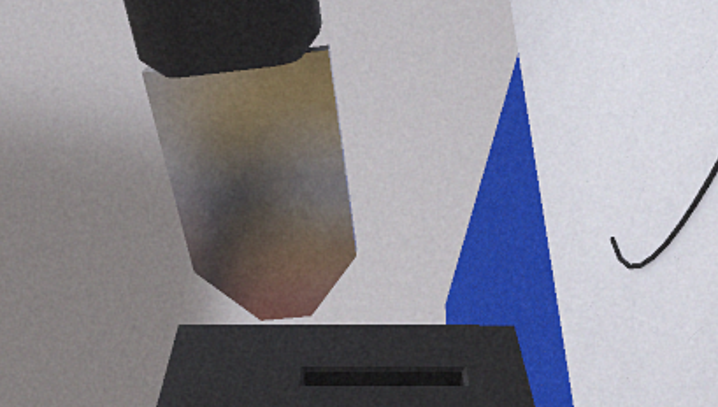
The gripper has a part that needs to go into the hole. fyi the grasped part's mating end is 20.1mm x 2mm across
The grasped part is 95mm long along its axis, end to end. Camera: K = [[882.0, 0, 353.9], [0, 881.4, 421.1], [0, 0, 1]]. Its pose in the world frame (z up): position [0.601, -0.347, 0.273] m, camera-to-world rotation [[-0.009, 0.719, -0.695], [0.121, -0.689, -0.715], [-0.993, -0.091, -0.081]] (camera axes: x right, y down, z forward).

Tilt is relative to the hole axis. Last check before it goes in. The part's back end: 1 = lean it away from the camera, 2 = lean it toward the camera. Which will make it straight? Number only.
2
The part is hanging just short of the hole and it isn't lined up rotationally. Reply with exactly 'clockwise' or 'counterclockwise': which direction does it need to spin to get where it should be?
counterclockwise
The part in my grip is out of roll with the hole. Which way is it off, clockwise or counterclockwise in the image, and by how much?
Clockwise, by 2°.
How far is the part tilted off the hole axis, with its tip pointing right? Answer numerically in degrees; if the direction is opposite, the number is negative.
7
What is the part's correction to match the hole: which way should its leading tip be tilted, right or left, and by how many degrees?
Left, 7 degrees
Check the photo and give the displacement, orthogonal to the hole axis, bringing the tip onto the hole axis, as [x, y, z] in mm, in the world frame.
[0.4, 1.6, -12.6]
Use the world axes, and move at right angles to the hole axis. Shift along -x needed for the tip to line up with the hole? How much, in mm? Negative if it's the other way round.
-0.4
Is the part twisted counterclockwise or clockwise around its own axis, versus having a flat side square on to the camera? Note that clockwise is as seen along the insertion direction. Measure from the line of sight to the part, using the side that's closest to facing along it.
clockwise
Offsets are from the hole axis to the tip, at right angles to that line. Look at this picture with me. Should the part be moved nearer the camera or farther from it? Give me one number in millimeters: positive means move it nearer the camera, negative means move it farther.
+0.8 mm
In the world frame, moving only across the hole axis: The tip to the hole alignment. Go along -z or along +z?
-z
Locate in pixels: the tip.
(286, 316)
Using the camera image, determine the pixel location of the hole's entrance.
(383, 375)
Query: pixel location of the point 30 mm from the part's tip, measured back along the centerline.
(238, 76)
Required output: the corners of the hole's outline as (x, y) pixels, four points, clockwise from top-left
(304, 368), (462, 368), (464, 383), (303, 383)
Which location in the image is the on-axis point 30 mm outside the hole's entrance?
(390, 161)
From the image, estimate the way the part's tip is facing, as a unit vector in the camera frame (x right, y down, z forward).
[0.12, 0.79, 0.60]
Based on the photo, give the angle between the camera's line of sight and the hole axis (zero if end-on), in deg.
53°
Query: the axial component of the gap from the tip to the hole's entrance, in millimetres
9.1 mm
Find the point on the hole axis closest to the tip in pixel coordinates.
(385, 318)
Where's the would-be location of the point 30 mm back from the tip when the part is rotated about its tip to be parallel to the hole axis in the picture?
(273, 77)
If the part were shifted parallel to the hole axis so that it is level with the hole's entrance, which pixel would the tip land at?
(289, 373)
